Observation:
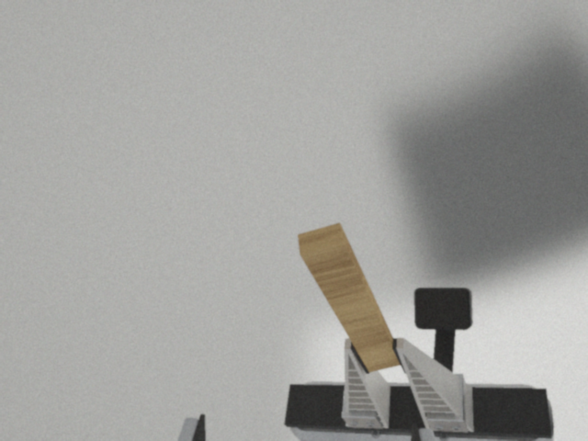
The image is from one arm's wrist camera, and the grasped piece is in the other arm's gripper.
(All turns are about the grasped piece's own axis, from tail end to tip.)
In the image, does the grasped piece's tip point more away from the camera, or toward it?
toward

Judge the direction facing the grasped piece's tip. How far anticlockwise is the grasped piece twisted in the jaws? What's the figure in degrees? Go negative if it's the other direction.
14

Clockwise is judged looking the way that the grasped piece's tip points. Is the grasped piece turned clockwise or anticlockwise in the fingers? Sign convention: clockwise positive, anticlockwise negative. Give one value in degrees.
14
